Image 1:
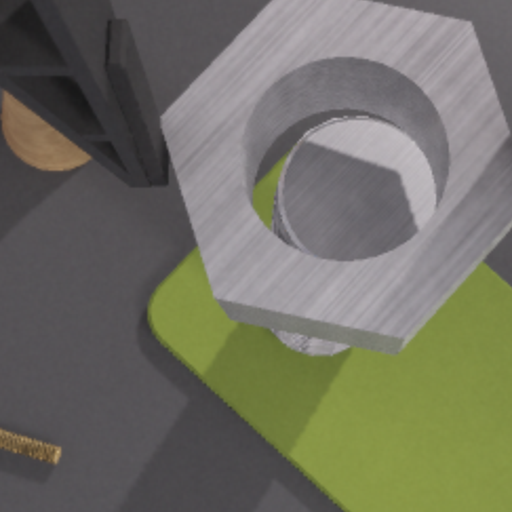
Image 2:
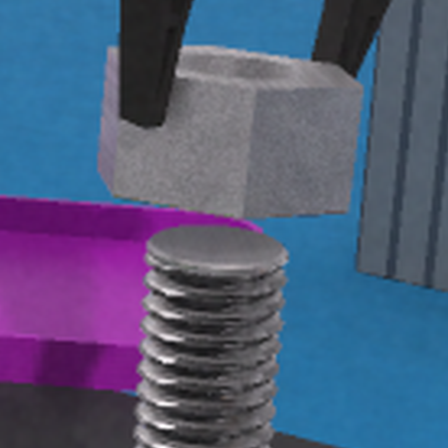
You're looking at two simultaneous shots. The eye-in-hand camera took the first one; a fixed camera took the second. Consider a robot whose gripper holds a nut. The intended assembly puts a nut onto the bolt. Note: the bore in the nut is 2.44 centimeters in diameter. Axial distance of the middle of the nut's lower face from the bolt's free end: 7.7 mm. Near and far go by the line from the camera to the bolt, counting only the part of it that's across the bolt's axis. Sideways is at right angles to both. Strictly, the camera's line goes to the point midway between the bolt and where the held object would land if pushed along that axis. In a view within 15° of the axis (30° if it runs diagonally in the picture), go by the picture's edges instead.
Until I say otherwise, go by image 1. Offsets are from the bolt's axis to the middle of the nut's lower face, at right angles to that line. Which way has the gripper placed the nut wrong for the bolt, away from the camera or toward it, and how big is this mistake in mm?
Toward the camera, 3.4 mm.

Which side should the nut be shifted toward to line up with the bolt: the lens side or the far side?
the far side

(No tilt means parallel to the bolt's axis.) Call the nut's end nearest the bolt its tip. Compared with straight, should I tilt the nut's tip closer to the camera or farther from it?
Closer to the camera.

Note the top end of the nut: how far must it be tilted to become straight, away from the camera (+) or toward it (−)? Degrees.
3°

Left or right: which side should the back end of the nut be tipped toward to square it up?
Right

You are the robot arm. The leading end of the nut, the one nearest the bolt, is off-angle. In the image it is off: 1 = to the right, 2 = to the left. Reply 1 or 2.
1

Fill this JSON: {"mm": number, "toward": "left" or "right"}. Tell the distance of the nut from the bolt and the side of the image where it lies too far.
{"mm": 1.9, "toward": "left"}

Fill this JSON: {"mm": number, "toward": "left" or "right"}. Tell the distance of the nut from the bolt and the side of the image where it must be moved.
{"mm": 1.9, "toward": "right"}
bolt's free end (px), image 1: [360, 194]
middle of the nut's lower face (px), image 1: [344, 197]
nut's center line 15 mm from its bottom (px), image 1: [344, 169]
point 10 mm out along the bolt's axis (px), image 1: [368, 174]
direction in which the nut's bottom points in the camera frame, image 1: [0.00, 0.13, 0.99]
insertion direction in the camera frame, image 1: [-0.09, 0.16, 0.98]
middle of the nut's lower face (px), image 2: [220, 191]
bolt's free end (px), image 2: [217, 244]
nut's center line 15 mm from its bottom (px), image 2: [230, 100]
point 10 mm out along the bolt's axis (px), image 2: [222, 184]
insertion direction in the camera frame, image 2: [-0.06, 0.91, 0.41]
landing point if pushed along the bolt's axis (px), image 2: [216, 237]
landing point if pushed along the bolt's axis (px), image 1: [339, 211]

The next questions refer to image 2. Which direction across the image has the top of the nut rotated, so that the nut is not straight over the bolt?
Right

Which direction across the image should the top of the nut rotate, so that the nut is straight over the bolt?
Left

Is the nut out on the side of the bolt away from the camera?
Yes
